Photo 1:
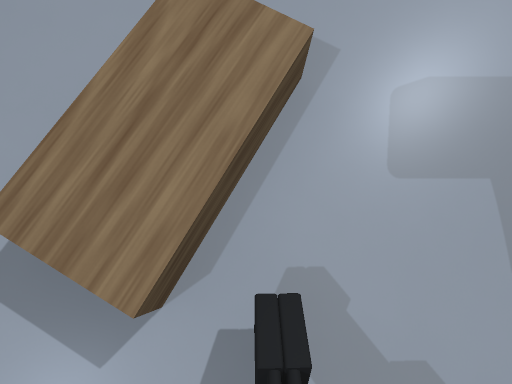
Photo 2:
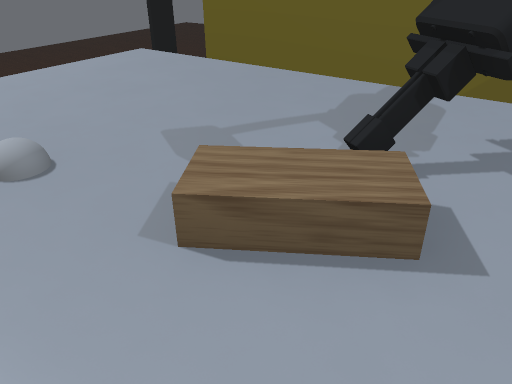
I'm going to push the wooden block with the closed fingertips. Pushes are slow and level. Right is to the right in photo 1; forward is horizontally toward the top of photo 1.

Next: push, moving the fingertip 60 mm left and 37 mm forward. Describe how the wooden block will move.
It slides, and turns clockwise by about 25° (seen from above).
